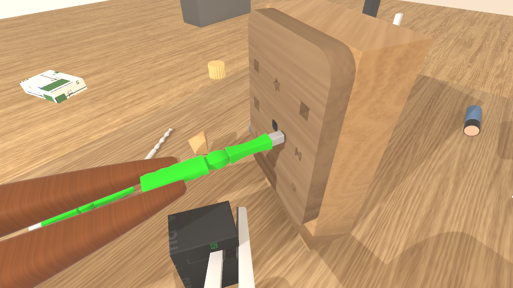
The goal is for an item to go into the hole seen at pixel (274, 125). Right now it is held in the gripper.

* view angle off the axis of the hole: 67.5 degrees
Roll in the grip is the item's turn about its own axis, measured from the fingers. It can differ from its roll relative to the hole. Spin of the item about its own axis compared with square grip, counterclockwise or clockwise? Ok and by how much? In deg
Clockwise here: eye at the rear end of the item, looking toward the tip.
Hard to tell from this view: somewhere between 36.0 degrees clockwise and 10.0 degrees counterclockwise. A closer look or another angle would help.
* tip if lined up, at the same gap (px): (272, 126)
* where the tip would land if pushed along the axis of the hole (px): (284, 135)
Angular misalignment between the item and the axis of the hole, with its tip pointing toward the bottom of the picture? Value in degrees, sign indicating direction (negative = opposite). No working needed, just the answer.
-3.8
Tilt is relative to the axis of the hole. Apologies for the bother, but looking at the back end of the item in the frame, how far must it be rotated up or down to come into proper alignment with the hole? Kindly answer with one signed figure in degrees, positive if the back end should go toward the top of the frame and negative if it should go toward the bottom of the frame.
+3.8°
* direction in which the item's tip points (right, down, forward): [0.90, -0.33, 0.27]
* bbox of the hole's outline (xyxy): [272, 118, 277, 133]
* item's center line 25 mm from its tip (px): (240, 151)
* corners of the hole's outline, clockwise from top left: (272, 118), (277, 124), (277, 133), (272, 127)
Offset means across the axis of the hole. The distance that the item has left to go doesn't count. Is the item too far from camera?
No
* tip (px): (281, 136)
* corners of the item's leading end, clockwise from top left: (279, 129), (284, 134), (284, 142), (279, 137)
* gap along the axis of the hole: 1.4 mm
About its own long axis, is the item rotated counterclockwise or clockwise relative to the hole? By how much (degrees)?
Unclear from this view: probably between 6.0 degrees clockwise and 40.0 degrees counterclockwise. I'd look again from closer, or from another side.
